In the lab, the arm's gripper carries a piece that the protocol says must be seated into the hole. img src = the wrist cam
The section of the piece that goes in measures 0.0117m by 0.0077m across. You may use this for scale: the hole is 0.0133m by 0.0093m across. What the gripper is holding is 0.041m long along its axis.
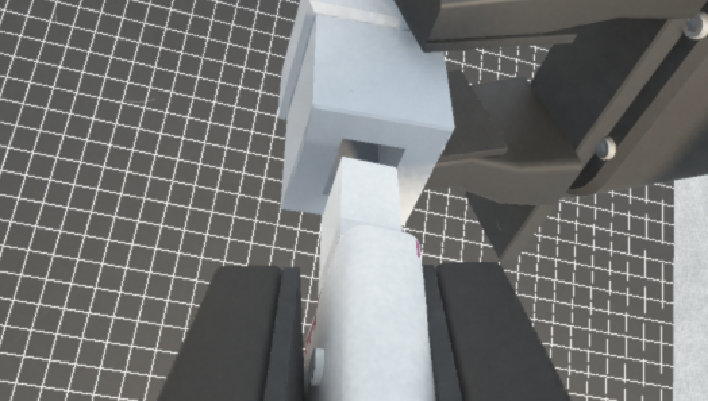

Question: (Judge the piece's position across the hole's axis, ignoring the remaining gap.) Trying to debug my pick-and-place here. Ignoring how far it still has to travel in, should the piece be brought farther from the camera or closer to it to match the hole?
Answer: Farther
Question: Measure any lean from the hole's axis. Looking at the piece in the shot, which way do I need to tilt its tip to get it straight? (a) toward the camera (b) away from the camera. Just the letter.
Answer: a
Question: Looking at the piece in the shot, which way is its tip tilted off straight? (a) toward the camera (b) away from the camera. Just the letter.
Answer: b
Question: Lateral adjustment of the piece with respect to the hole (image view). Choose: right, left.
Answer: Right
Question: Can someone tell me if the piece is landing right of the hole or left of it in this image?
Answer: It's landing left of it.
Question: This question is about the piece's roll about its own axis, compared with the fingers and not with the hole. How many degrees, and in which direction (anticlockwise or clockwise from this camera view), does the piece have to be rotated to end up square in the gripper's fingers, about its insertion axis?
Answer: 16°, anticlockwise
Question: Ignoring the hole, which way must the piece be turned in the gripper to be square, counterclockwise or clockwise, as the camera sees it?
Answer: It must be turned counterclockwise in the gripper.
